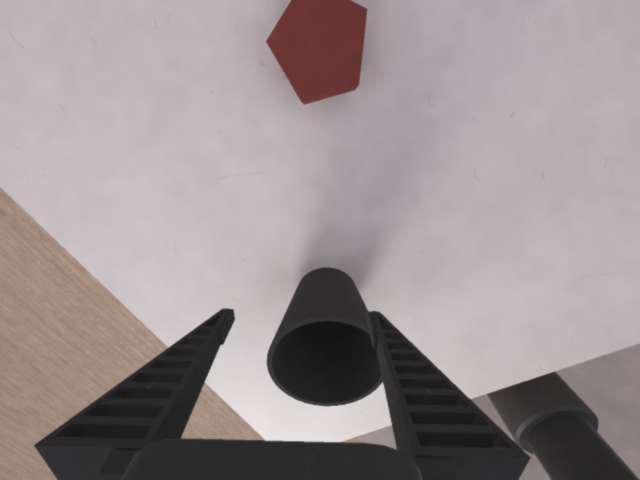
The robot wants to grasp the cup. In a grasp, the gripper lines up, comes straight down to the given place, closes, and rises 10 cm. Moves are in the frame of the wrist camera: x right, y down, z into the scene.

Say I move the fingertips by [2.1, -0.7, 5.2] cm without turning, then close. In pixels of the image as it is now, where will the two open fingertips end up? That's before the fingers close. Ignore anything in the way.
[283, 286] and [382, 288]

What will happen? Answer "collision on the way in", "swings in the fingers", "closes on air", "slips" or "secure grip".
slips

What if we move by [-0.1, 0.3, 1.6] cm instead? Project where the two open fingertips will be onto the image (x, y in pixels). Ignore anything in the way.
[241, 312] and [361, 314]

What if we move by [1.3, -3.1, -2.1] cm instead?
[246, 262] and [400, 264]

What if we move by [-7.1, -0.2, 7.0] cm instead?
[176, 288] and [266, 289]

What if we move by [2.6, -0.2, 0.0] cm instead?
[279, 309] and [412, 312]
